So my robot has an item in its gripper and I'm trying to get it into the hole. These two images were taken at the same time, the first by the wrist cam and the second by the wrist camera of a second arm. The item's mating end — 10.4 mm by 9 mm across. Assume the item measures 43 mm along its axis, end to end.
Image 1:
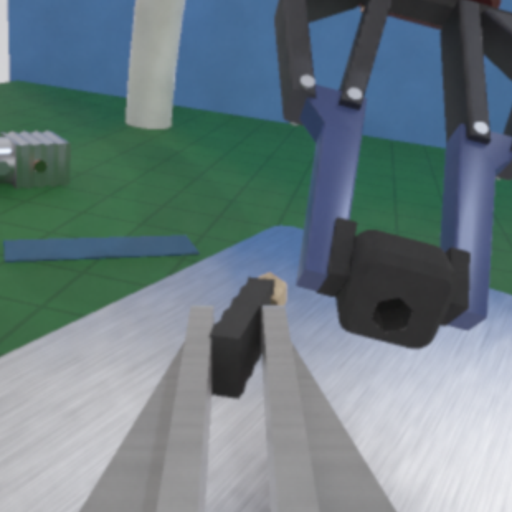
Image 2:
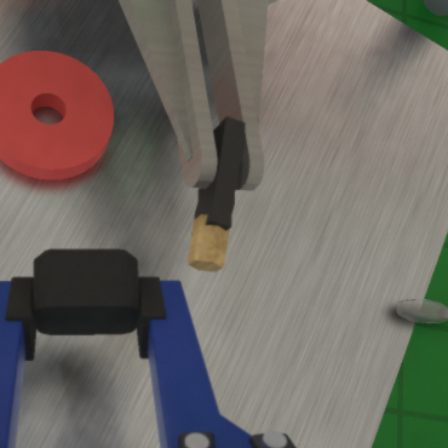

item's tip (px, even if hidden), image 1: (269, 290)
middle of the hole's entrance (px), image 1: (391, 315)
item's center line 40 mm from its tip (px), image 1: (227, 361)
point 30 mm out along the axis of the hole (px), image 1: (412, 387)
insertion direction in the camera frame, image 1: [0.09, -0.41, 0.91]
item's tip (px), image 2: (205, 266)
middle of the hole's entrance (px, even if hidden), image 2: (88, 268)
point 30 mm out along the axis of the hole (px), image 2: (87, 170)
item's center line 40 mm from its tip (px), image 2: (225, 137)
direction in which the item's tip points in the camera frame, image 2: [-0.16, 0.96, -0.22]
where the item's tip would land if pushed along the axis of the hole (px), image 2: (205, 270)
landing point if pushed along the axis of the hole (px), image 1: (269, 288)

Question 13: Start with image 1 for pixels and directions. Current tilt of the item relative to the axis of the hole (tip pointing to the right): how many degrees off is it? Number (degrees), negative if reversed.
8

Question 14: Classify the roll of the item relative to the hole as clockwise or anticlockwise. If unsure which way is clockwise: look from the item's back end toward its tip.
anticlockwise

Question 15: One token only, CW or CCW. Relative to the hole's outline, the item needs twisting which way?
CW

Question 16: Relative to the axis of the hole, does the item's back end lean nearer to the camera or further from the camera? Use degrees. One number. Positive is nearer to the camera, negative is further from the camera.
9

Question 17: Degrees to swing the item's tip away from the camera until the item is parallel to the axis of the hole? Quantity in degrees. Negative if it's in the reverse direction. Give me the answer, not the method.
-9

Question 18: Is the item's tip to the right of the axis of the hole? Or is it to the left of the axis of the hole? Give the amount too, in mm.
left, 30.3 mm

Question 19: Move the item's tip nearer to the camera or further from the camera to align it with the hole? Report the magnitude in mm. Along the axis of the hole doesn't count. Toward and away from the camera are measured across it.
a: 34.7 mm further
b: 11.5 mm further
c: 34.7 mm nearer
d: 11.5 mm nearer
b

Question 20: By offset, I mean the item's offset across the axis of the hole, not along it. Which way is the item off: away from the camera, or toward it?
toward

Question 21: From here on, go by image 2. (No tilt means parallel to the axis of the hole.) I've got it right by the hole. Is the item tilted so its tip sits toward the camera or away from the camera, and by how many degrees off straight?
Tip away from the camera, 4°

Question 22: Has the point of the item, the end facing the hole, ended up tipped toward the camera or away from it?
Away from it
